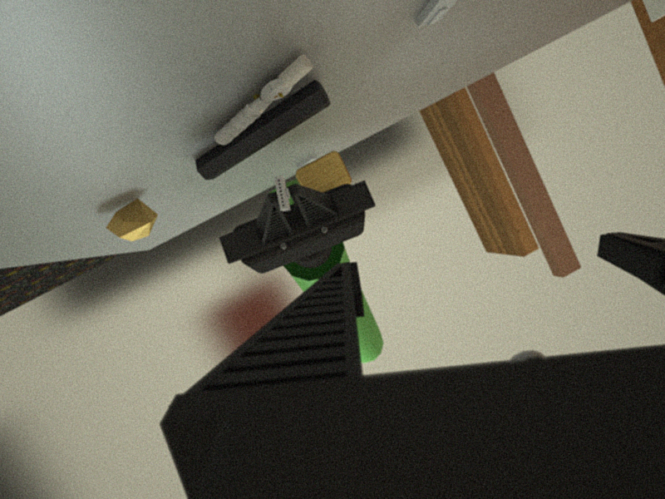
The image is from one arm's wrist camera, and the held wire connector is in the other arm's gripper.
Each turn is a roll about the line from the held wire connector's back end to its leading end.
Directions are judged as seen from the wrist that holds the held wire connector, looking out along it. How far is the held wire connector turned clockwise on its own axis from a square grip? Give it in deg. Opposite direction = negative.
-11.9
